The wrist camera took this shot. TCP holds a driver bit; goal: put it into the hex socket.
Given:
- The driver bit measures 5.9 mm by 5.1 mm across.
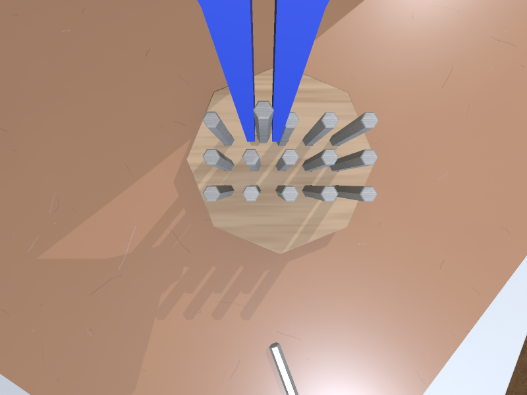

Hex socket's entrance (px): x=254, y=140
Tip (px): x=263, y=137
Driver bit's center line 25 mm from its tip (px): x=263, y=129
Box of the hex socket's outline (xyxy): [248, 134, 261, 145]
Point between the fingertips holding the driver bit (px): x=263, y=129
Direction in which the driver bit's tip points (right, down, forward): [0.00, -0.04, 1.00]
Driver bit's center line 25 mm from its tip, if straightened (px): x=263, y=129
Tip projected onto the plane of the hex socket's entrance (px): x=263, y=140
